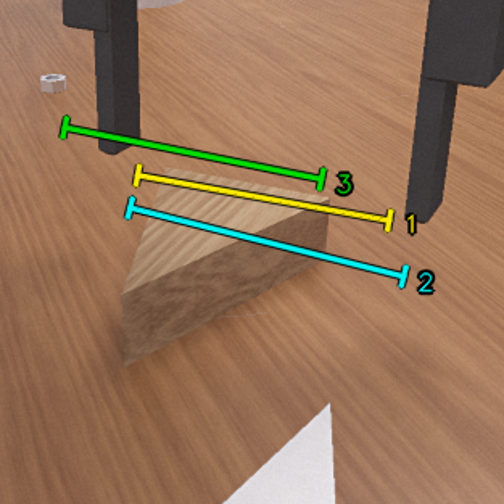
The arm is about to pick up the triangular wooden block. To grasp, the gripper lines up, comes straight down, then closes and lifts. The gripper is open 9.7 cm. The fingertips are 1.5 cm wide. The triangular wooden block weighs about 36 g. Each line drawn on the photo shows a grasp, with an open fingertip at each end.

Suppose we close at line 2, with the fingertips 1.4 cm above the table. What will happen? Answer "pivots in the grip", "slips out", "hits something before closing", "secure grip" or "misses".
secure grip
